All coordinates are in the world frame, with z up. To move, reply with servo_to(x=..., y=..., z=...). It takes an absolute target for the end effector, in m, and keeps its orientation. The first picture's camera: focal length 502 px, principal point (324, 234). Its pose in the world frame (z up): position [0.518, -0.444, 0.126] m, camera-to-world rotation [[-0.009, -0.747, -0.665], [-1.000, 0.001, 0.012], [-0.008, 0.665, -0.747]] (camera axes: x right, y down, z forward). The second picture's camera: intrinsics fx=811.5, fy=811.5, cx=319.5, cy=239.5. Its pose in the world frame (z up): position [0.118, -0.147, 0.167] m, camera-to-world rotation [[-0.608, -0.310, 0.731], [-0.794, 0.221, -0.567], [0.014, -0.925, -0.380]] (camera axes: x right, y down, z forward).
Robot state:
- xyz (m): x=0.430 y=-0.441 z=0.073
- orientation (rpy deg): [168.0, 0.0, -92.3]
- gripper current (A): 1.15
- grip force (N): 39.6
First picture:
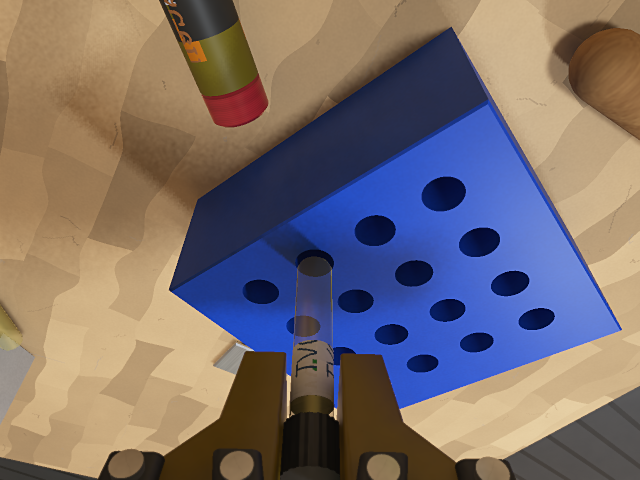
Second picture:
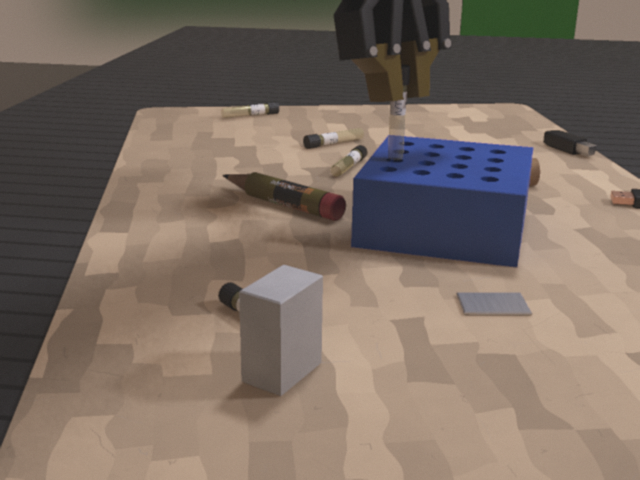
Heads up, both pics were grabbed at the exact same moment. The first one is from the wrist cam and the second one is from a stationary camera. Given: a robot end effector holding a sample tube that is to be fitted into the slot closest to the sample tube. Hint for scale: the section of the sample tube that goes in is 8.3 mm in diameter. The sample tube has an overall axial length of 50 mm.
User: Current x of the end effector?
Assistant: 0.430 m
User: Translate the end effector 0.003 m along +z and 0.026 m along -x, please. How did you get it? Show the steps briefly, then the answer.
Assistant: Now at x=0.430 y=-0.441 z=0.073
Move by x=-0.026 y=0.000 z=0.003
x: 0.430 - 0.026 = 0.404
y: -0.441 + 0.000 = -0.441
z: 0.073 + 0.003 = 0.076
So: servo_to(x=0.404, y=-0.441, z=0.076)
